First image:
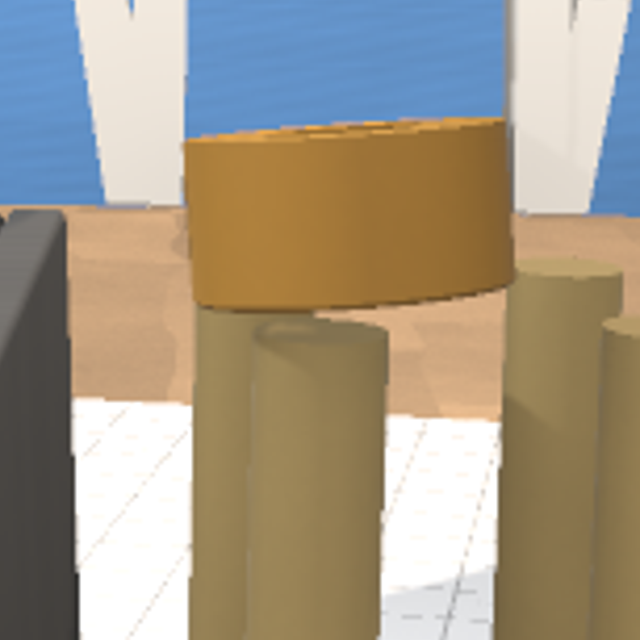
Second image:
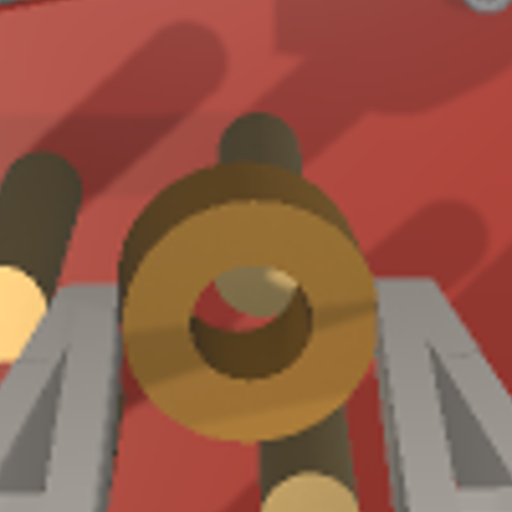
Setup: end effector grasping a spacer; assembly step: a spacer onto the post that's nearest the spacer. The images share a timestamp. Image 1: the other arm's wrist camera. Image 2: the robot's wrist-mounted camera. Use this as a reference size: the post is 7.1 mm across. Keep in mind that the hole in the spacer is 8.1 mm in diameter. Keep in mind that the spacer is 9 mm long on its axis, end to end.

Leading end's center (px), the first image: [355, 293]
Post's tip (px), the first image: [321, 331]
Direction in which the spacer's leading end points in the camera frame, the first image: [0.07, 0.99, 0.08]
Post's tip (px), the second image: [263, 268]
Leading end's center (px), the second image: [239, 277]
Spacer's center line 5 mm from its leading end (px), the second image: [246, 303]
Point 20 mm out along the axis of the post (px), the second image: [266, 357]
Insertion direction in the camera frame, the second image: [0.04, -0.20, 0.98]
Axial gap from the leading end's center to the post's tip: 2.0 mm
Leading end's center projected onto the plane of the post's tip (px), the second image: [239, 269]
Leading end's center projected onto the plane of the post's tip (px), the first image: [353, 331]
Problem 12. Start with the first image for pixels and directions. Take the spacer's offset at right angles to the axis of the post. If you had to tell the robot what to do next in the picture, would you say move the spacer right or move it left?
I'd say move it left.
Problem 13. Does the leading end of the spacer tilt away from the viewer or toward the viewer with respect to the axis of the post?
Toward
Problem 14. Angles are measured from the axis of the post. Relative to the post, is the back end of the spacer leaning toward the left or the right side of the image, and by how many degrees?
Toward the left side, 6 degrees
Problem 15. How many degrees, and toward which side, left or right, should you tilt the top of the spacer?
6 degrees, right
